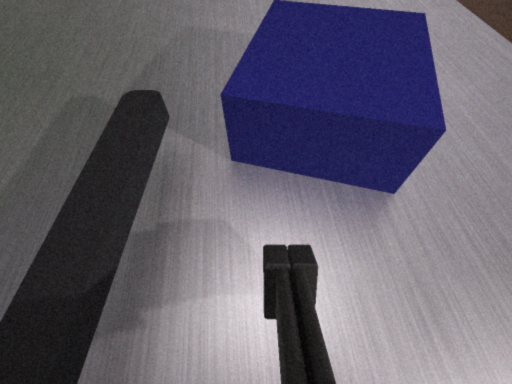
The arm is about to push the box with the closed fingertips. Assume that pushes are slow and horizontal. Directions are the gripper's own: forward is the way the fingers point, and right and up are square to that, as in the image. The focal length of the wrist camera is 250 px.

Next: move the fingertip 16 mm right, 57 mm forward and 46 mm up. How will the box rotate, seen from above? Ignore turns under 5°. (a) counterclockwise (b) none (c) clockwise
b
